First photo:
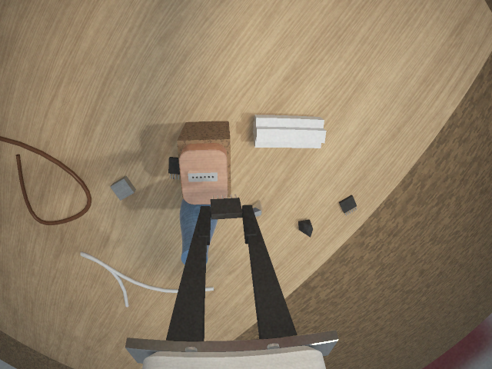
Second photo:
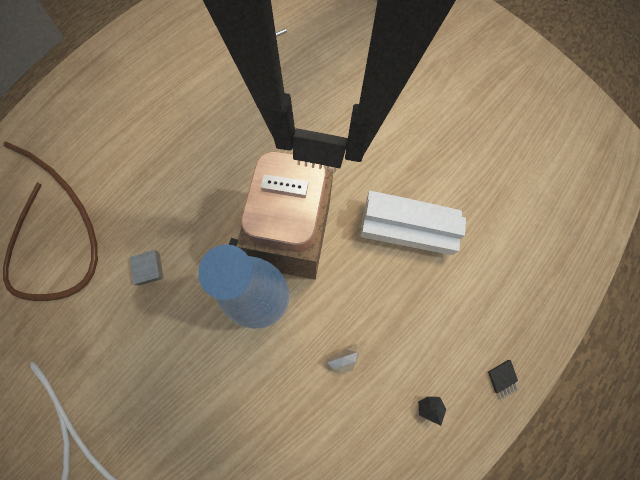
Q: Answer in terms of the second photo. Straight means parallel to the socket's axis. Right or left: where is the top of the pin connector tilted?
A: right

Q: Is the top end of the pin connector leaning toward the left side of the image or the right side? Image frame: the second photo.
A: Right side

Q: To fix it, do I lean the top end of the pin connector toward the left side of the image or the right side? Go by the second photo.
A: Left side

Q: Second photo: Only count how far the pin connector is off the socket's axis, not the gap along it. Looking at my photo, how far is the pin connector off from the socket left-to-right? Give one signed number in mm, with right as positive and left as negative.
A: +17 mm

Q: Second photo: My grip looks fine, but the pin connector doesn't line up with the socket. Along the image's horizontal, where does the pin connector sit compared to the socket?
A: To the right of it.

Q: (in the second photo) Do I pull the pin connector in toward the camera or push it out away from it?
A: Push it out away from the camera, 7 mm.
